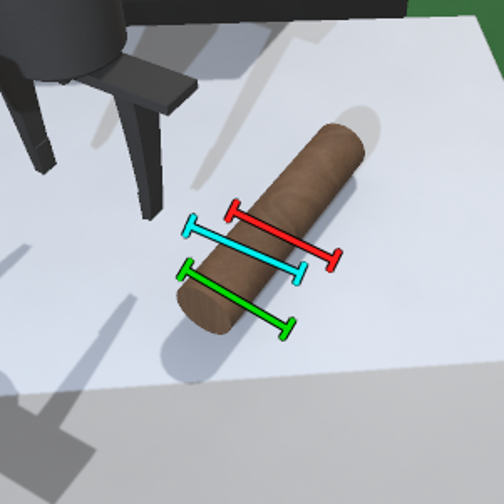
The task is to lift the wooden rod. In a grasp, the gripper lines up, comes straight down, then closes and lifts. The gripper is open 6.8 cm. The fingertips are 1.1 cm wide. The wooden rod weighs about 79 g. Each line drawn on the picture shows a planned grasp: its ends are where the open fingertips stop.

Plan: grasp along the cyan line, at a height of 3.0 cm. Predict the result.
It slips out of the fingers as they lift.
